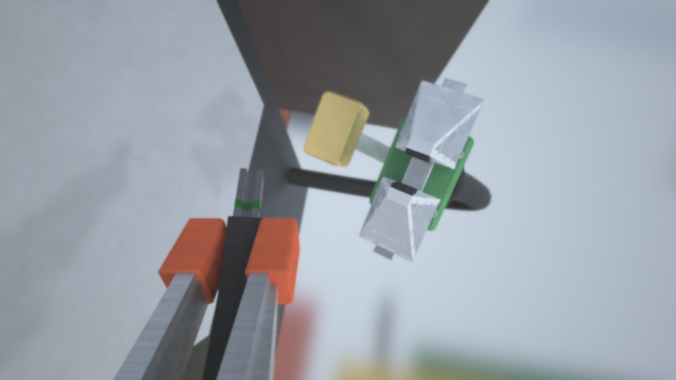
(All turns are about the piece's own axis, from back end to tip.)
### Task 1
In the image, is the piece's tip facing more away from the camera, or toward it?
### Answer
Away
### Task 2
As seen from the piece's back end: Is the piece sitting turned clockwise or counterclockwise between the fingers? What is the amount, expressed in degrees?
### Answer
Clockwise, 13°
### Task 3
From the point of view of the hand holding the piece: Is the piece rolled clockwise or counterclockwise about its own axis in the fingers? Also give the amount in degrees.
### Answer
Clockwise, 13°
